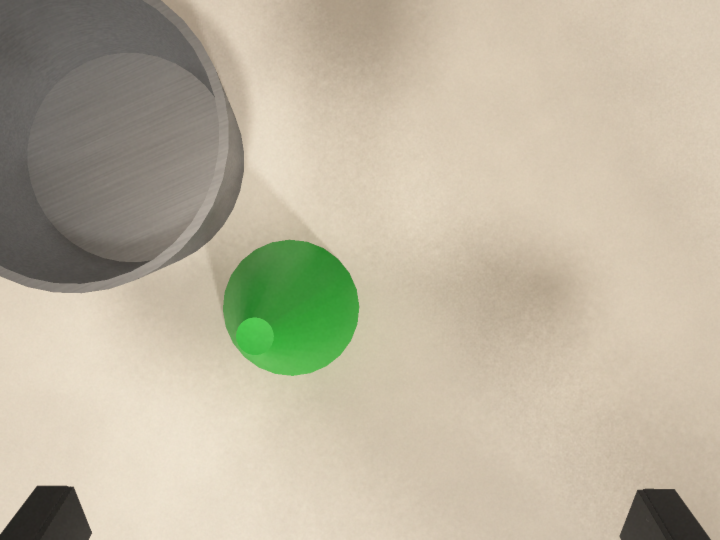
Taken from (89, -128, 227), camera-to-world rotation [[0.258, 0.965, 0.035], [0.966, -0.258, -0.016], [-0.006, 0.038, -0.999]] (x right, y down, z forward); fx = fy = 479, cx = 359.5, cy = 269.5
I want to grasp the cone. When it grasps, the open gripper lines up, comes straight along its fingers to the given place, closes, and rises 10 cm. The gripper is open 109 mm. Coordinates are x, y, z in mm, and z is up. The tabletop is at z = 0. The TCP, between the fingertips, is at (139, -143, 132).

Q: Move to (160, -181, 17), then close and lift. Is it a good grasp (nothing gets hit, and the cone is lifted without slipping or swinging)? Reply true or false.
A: false

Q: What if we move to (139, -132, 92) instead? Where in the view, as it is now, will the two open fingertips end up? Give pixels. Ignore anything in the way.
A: (202, 423) and (584, 425)

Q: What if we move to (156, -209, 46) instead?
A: (63, 474) and (346, 475)
